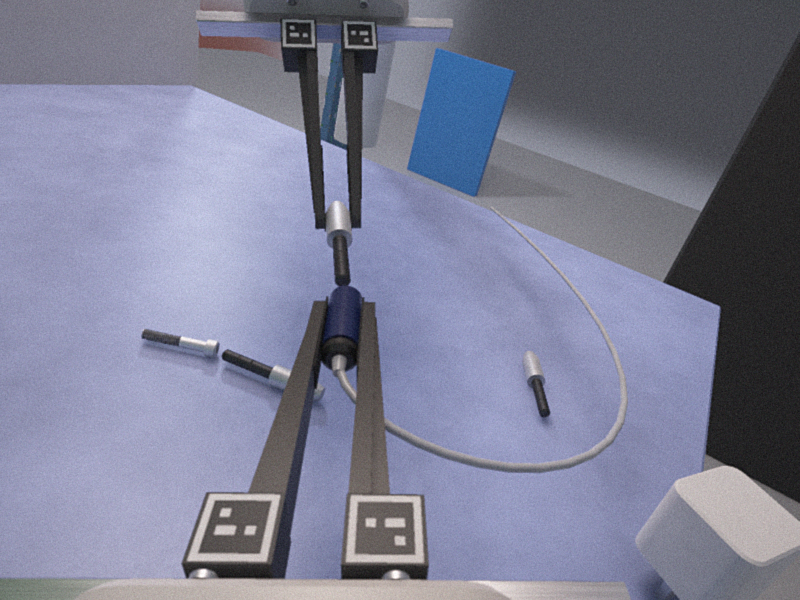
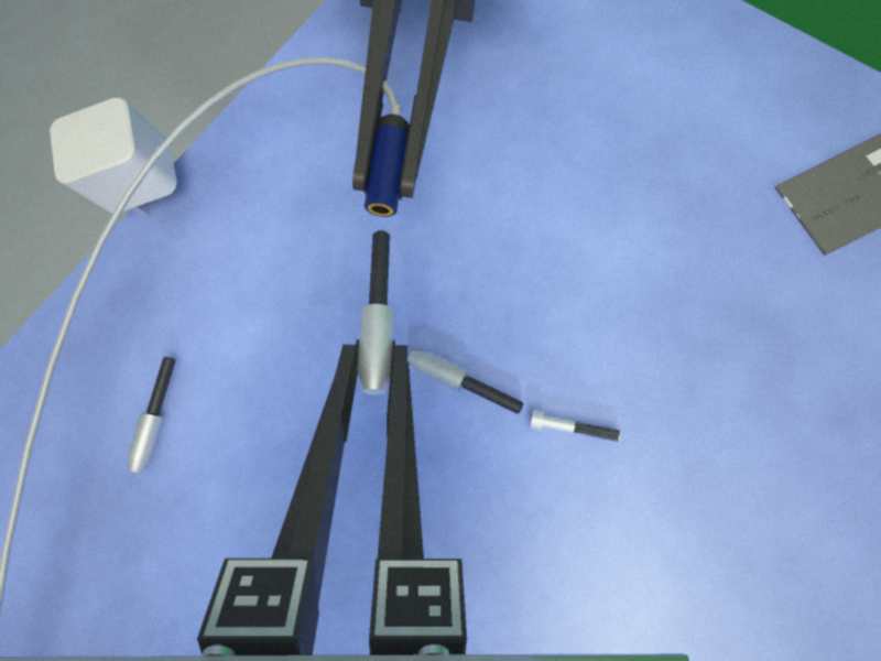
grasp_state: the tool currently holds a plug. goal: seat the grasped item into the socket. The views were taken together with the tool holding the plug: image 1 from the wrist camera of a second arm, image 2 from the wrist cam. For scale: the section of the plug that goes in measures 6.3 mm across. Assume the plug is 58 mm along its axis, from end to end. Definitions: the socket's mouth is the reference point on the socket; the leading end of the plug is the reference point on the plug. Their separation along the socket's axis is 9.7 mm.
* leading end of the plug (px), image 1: (342, 282)
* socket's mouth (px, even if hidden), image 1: (346, 298)
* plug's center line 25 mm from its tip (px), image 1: (340, 246)
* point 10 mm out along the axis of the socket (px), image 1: (347, 285)
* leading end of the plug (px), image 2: (381, 233)
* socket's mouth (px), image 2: (380, 209)
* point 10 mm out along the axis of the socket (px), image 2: (376, 235)
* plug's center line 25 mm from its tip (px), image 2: (378, 297)
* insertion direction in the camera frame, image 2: [0.12, -0.96, 0.25]
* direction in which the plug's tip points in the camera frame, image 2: [0.01, -0.93, 0.36]
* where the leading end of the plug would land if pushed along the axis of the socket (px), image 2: (385, 208)
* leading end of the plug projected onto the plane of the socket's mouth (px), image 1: (341, 295)

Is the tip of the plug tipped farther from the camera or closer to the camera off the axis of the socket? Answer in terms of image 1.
farther

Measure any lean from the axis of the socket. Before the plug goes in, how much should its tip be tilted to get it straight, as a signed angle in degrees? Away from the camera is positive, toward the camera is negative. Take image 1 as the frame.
-6.4°

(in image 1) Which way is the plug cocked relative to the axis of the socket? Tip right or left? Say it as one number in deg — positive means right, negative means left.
+6.9

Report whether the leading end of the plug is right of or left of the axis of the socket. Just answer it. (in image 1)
left

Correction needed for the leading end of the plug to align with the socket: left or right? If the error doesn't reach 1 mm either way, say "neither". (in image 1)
right

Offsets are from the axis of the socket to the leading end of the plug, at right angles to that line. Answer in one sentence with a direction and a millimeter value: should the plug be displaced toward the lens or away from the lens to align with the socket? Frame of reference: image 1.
It should be displaced 1.3 mm away from the lens.

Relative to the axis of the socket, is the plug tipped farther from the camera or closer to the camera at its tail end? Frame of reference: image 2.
closer

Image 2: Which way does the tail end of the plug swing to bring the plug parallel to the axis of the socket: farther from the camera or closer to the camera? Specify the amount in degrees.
7.8 degrees farther

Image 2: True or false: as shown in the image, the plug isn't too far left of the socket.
True

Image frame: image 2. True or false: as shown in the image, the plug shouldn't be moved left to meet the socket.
False
